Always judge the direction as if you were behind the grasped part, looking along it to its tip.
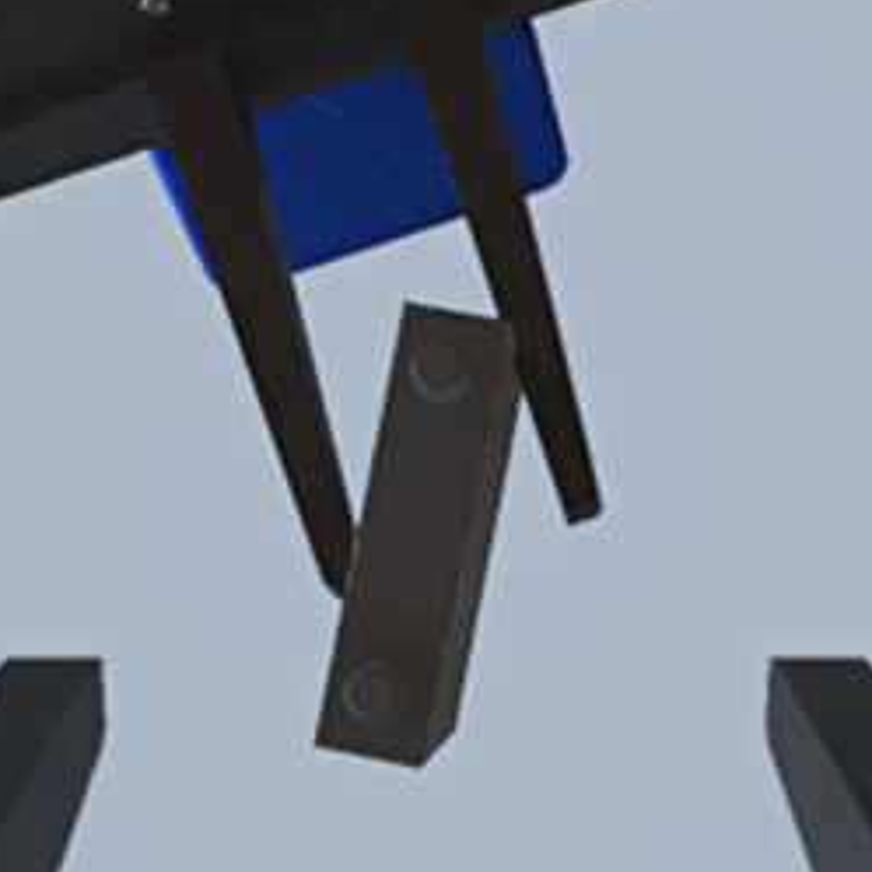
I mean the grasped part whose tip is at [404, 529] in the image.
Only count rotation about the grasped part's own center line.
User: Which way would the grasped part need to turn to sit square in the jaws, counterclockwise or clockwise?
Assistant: clockwise
